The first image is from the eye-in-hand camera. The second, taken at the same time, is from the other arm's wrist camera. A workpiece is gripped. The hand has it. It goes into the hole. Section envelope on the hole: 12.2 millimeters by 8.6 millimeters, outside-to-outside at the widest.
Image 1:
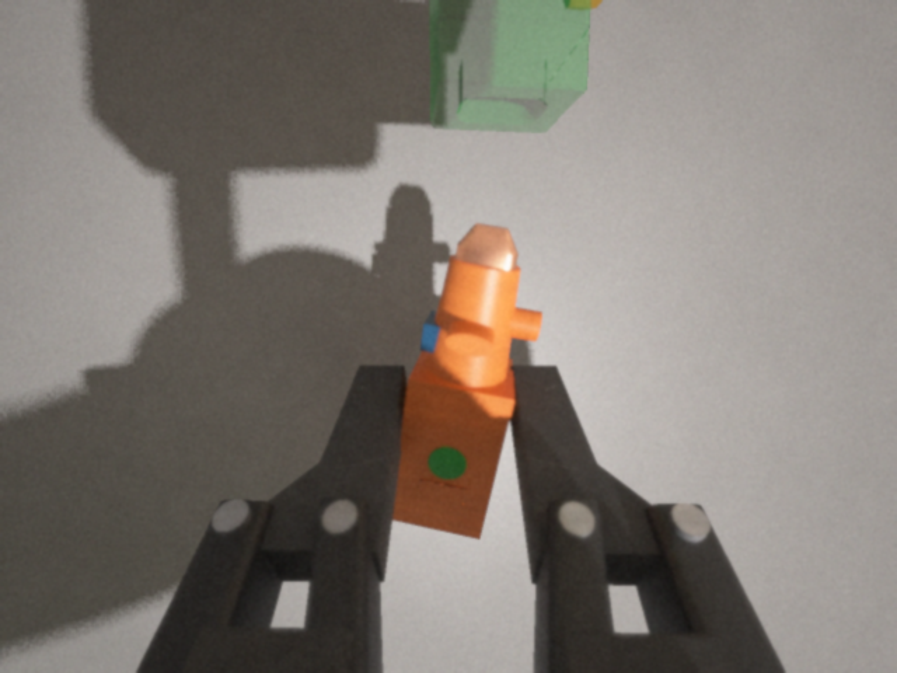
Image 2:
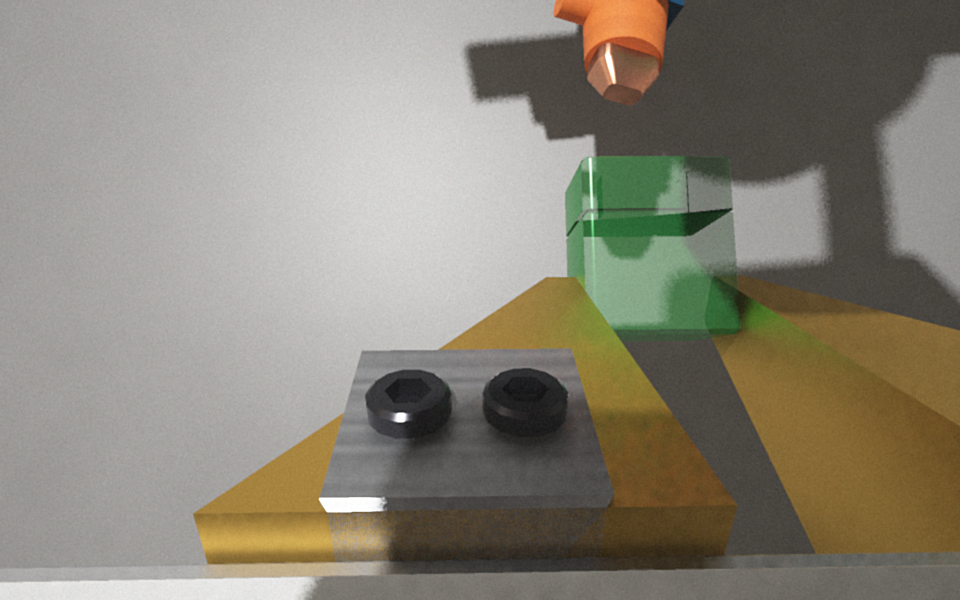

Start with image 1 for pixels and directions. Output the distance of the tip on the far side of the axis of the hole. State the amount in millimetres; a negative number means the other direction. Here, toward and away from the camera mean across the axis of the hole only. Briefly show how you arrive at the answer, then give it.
Image 1: tip at (492, 226), hole at (501, 111)
Image 2: tip at (622, 94), hole at (640, 175)
Let g be the gap along the axis, d the offset away from image 1's camera, and s the offset to the right in image 1
s ≈ -1.2 mm
In image 1 it looks 17.2 mm out along the axis: 0.93 g + 0.36 d = 17.2
In image 2 it looks 13.1 mm out along the axis: 0.95 g - 0.27 d + 0.16 s = 13.1
Solving: g = 15.9 mm, d = 6.7 mm
Final answer: 6.7
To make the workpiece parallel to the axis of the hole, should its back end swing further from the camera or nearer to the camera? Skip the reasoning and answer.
Nearer
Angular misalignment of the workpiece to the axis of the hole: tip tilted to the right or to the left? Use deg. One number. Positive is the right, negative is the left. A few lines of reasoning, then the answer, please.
Tip at (492, 226)
50 mm back along its center line: (448, 458)
If it were straight, that would be at (489, 496)
The difference has a component of 44.4 px to the left
At about 4.89 px/mm, that's 44.4 / 4.89 = 9.1 mm
Its back end leans asin(9.1 / 50) = 10° that way, so its tip points to the right
Final answer: 10
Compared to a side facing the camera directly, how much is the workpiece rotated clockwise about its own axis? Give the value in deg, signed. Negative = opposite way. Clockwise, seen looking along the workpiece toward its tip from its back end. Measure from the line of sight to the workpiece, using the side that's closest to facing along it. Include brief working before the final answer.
Across its tip, its midline runs from (475, 223) to (508, 229)
Square to the camera, that would run from (475, 223) to (508, 229)
So it's rolled about 0°
Final answer: 0
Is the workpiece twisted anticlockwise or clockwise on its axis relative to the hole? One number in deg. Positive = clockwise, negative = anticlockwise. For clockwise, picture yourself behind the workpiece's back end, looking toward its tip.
-13
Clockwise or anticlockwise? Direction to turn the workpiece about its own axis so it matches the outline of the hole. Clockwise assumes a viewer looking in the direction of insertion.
Clockwise
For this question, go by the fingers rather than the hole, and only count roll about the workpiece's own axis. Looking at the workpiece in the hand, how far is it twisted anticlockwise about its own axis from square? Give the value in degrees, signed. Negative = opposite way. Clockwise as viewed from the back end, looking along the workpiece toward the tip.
6
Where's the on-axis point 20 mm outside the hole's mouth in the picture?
(499, 247)
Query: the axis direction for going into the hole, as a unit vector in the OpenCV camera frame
[0.00, -0.99, -0.14]
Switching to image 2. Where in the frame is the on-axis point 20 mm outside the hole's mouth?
(634, 47)
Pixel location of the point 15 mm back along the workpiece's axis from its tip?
(624, 25)
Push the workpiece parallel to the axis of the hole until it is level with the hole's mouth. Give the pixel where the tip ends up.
(626, 189)
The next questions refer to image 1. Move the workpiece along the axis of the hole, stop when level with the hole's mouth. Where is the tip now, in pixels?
(493, 128)
